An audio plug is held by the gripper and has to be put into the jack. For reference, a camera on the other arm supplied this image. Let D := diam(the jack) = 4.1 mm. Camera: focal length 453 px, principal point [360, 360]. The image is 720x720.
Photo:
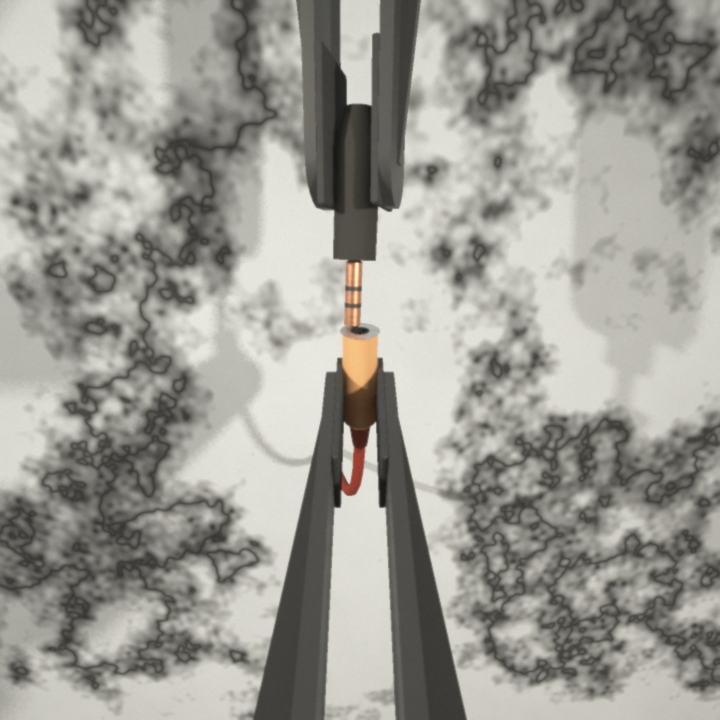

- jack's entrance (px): [360, 330]
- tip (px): [352, 326]
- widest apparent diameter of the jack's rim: 19 px
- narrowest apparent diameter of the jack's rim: 8 px
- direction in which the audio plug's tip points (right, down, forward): [-0.04, 0.97, 0.24]
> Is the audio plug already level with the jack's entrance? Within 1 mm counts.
yes
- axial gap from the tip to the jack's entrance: 0.4 mm
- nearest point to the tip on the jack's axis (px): [360, 329]
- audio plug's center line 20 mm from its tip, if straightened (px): [351, 231]
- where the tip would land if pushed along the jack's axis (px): [352, 328]
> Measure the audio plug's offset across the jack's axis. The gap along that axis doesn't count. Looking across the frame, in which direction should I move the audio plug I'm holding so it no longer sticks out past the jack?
To the right.
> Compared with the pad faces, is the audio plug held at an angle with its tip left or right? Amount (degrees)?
2° left
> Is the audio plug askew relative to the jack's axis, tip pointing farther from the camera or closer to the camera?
closer
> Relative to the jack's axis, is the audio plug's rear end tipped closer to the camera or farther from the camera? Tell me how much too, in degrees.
14° farther
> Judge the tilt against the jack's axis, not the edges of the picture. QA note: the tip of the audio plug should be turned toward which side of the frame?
Right
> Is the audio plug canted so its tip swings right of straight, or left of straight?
Left
